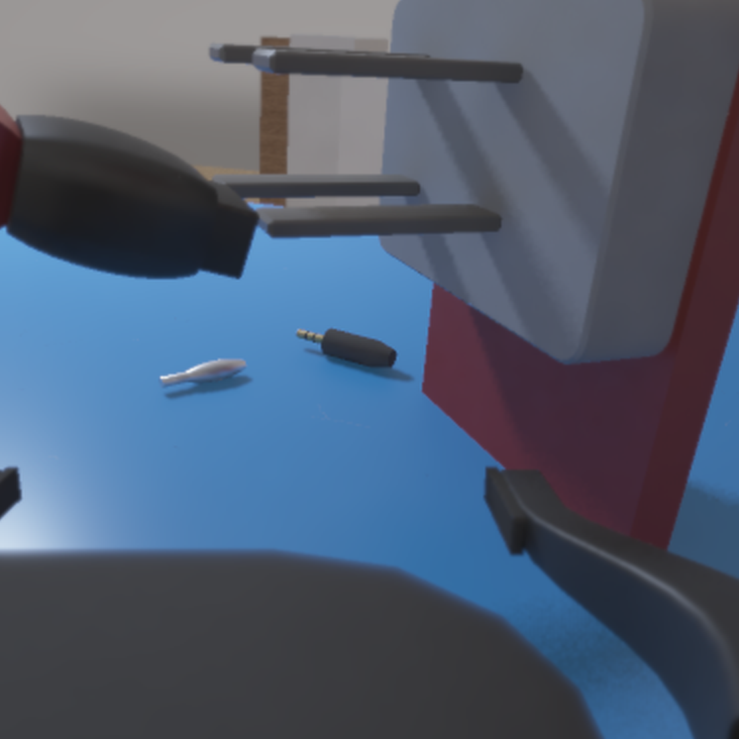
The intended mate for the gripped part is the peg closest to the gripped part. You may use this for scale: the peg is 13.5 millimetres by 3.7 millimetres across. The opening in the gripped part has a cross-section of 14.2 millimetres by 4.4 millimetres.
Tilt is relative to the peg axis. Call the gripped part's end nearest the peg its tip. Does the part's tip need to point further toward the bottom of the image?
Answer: No
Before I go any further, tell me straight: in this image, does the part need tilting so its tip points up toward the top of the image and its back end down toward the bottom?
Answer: Yes
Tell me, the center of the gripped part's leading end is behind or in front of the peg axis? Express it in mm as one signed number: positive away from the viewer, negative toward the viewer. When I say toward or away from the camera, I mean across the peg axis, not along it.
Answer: -3
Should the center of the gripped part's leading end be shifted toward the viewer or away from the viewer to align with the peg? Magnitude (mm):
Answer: Away, 3 mm
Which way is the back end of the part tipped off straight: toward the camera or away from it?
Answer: The back end is tipped toward the camera.
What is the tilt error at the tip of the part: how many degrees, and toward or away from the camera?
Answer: 8° away from the camera
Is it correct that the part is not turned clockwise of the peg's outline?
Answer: No
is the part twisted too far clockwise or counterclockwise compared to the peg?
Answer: clockwise
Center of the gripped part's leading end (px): (233, 230)
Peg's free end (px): (260, 223)
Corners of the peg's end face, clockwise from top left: (252, 211), (268, 224), (267, 234), (252, 221)
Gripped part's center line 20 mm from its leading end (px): (133, 204)
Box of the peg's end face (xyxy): [252, 211, 268, 234]
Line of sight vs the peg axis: 75 degrees
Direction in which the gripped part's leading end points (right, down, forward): [0.86, 0.11, 0.50]
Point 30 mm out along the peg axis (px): (106, 226)
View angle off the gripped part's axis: 70 degrees
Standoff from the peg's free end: 6 mm
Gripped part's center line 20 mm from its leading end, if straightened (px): (129, 233)
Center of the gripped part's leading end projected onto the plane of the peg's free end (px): (264, 230)
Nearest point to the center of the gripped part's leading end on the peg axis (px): (230, 223)
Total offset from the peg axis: 3 mm
